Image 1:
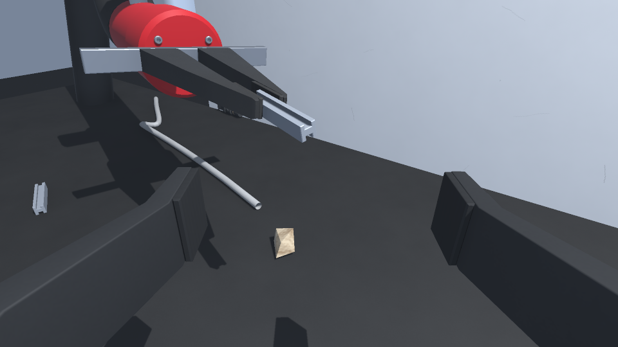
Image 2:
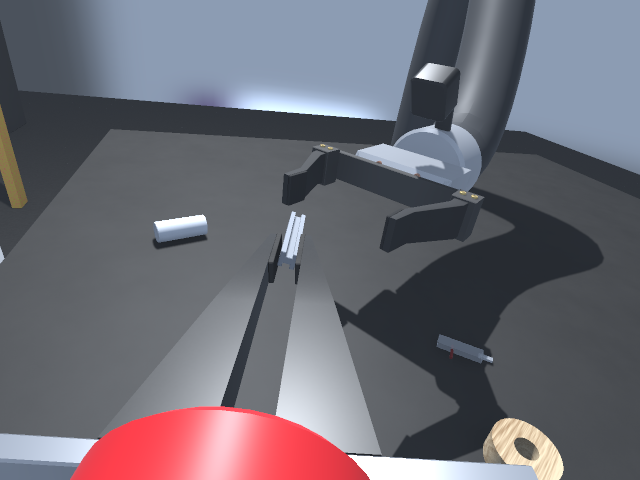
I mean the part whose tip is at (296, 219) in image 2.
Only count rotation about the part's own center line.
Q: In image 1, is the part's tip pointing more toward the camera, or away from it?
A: Toward
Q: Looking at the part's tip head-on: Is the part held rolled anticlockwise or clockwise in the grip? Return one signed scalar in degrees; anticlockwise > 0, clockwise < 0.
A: 15
